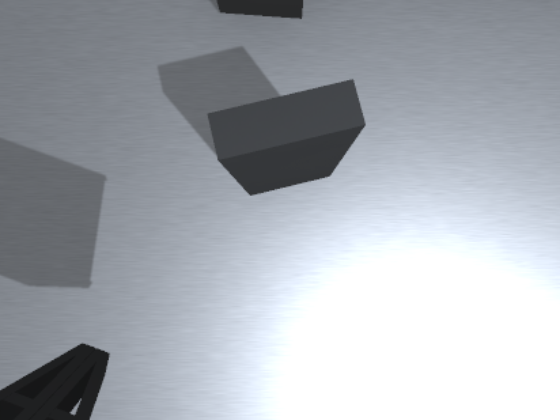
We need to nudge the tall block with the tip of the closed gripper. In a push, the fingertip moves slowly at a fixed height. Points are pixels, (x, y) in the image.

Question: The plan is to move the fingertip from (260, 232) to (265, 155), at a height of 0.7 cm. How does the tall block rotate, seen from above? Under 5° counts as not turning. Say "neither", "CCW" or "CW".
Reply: CW
